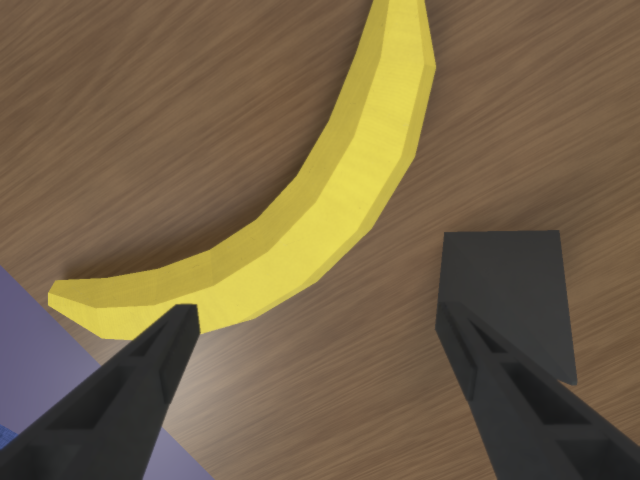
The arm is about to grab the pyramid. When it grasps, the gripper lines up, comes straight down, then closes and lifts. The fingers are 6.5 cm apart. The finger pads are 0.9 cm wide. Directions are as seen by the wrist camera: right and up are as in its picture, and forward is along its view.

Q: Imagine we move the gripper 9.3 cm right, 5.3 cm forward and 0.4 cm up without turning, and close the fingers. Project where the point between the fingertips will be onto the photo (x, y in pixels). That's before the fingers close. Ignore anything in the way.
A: (555, 284)

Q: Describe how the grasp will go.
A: It's held firmly, and lifts cleanly.
